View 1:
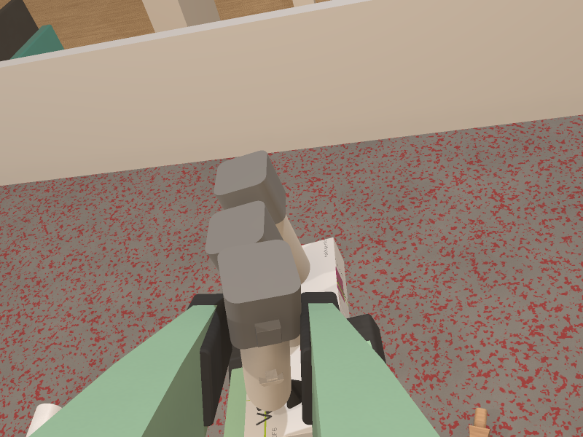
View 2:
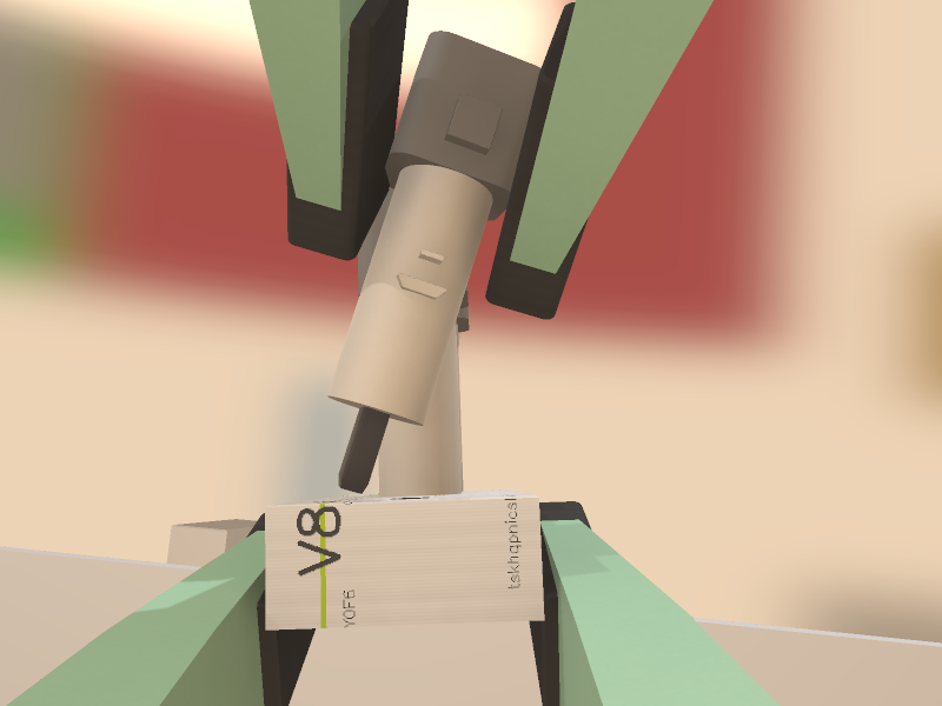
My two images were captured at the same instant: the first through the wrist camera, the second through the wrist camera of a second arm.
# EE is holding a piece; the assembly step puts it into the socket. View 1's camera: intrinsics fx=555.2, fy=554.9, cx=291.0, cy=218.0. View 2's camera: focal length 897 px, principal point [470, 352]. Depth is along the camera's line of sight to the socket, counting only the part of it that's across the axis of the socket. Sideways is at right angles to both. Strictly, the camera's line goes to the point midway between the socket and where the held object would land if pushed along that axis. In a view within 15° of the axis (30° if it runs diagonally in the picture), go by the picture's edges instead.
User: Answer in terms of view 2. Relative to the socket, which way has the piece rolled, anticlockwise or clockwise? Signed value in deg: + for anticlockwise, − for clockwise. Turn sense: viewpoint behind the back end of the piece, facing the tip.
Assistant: 12

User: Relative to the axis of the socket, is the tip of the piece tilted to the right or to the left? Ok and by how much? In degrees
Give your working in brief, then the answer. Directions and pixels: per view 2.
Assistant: Tip at [350, 489]
50 mm back along its center line: [450, 174]
If it were straight, that would be at [344, 160]
The difference has a component of 105.0 px to the right
At about 6.54 px/mm, that's 105.0 / 6.54 = 16.1 mm
Its back end leans asin(16.1 / 50) = 19° that way, so its tip points to the left
So: 19 deg left

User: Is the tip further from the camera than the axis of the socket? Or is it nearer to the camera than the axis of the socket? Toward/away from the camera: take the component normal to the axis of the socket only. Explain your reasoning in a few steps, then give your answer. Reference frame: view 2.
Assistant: View 2: tip at [350, 489], socket at [409, 498]
View 1: tip at [269, 403], socket at [294, 392]
Let g be the gap along the axis, d the offset away from view 2's camera, and s the offset to the right in view 2
s ≈ -8.7 mm
In view 2 it looks 1.5 mm out along the axis: 1.0 g + 0.02 d = 1.5
In view 1 it looks 2.2 mm out along the axis: 0.58 g + 0.75 d - 0.33 s = 2.2
Solving: g = 1.5 mm, d = -2.1 mm
So: Nearer
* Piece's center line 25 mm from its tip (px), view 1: [266, 361]
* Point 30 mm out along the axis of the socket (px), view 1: [261, 344]
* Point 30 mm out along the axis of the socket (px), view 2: [404, 300]
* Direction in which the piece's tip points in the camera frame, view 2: [-0.29, 0.95, -0.14]
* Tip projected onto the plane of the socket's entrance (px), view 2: [350, 500]
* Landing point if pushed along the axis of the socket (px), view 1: [271, 405]
